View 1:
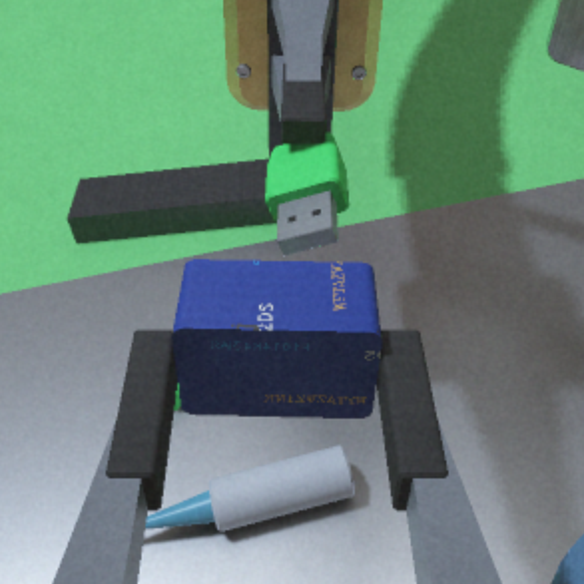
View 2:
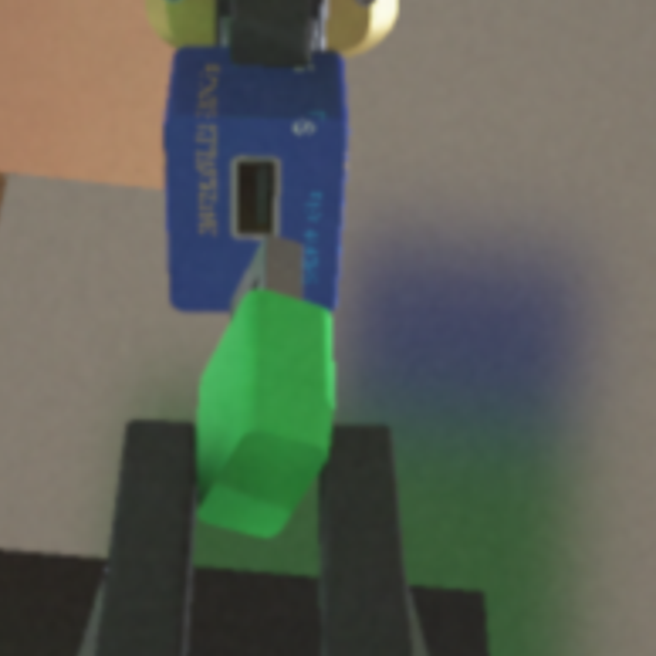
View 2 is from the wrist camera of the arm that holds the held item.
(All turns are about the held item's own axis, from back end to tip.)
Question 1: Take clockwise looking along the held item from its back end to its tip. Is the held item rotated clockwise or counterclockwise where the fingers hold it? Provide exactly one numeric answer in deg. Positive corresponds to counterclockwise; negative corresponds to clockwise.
-21
